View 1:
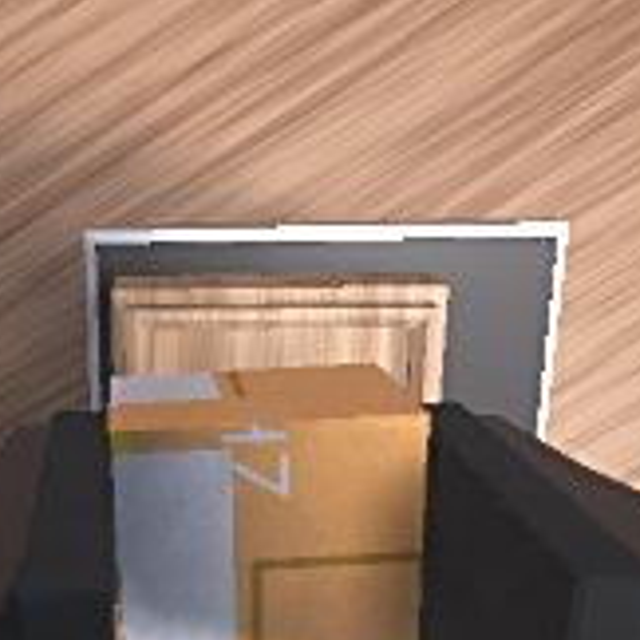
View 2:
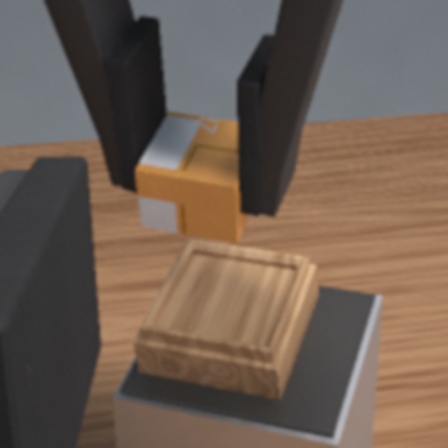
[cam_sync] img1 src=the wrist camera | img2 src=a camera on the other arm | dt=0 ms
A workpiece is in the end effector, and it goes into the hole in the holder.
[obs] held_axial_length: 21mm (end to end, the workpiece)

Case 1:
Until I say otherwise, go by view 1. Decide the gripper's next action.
Swing the workpiece's tail end 4° left, pivoting on its leading end. Move the workpiece 4.7 mm right and 6.3 mm away from the camera. Then slide it straight in.
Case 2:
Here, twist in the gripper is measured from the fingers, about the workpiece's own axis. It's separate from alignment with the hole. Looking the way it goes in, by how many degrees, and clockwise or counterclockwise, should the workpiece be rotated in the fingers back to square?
It should be rotated 2° clockwise back to square.
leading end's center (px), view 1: x=245, y=494
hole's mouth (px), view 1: x=276, y=458
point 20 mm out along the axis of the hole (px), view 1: x=289, y=508
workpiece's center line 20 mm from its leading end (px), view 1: x=269, y=566
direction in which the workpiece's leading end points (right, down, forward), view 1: [-0.01, -0.34, 0.94]
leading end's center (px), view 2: x=204, y=203
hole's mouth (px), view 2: x=226, y=291
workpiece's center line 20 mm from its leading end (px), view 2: x=200, y=148
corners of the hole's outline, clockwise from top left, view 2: x=192, y=245, x=297, y=262, x=265, y=343, x=151, y=322
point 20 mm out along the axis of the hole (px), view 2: x=220, y=242
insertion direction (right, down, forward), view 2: [0.09, 0.76, 0.65]
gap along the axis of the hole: 29.5 mm
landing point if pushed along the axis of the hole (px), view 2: x=214, y=277
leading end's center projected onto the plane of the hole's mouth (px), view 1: x=234, y=422
